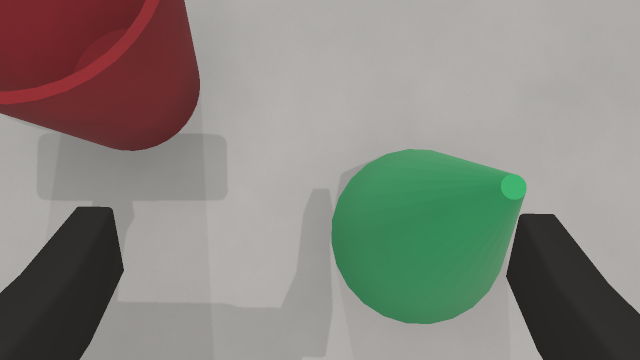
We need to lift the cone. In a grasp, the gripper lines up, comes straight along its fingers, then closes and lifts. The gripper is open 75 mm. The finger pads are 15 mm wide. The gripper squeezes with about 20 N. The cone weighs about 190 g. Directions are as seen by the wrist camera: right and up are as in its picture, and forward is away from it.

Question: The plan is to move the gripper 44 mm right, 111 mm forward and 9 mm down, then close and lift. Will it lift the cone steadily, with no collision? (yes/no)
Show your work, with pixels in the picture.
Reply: Open fingertips: [334, 235] and [532, 238]
Their height above the table: 38 mm
Way in: clear.
The fingers overlap it by 33 mm from their tips.
Width at the pads: 54 mm
Once gripped, the pads press on it about 20° from head-on.
Weight: about 190 g
Center of mass: [434, 226]
The pads can hold that.
Answer: yes
